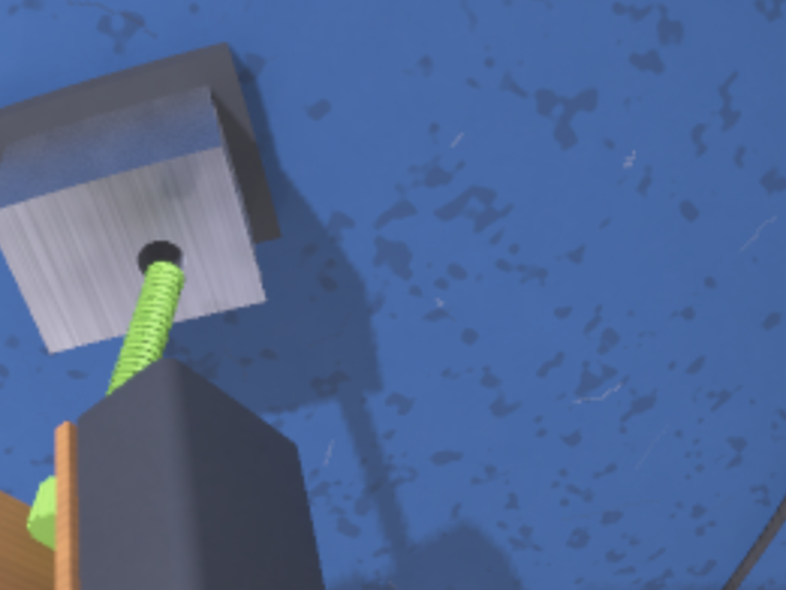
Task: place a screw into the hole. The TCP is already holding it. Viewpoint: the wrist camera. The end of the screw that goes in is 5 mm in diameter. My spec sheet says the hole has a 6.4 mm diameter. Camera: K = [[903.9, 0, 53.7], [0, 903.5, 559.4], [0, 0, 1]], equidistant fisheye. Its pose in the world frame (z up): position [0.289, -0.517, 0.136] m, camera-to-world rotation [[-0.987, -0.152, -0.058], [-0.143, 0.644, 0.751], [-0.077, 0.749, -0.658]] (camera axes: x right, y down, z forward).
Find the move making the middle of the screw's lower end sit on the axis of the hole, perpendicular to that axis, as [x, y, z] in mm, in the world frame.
[0.0, 2.7, 0.0]
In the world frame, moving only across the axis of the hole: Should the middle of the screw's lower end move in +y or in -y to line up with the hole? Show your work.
Move right ≈ -0.7 mm, along [-0.97, -0.25, 0.00]
Move away from the camera ≈ 2.6 mm, along [-0.25, 0.97, 0.00]
y: -0.7 × -0.25 + 2.6 × 0.97 = 2.7 mm
So: +y
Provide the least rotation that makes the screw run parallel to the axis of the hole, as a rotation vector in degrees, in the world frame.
[20, -10, 0]
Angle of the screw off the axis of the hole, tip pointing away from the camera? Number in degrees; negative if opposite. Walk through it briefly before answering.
Tip at [166, 274]
10 mm back along its center line: [147, 335]
If it were straight, that would be at [168, 318]
The difference has a component of 20.6 px away from the camera
At about 7.05 px/mm, that's 20.6 / 7.05 = 2.9 mm
Its tail end leans asin(2.9 / 10) = 17° that way, so its tip points toward the camera
So: -17
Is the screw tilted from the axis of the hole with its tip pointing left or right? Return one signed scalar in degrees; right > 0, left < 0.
15
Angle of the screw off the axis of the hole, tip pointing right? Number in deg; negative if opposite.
15
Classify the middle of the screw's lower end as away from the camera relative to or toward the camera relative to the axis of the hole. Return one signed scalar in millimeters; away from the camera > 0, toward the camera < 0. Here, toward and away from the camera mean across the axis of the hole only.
-2.6
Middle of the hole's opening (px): [161, 261]
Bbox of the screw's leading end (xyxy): [147, 261, 185, 287]
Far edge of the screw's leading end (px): [168, 287]
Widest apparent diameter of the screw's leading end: 39 px
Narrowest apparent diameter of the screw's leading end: 24 px
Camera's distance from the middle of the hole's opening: 12.2 cm
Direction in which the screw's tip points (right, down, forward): [0.29, -0.89, 0.36]
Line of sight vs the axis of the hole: 30°
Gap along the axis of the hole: 8.0 mm
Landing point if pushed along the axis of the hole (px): [165, 244]
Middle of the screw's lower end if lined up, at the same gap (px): [162, 292]
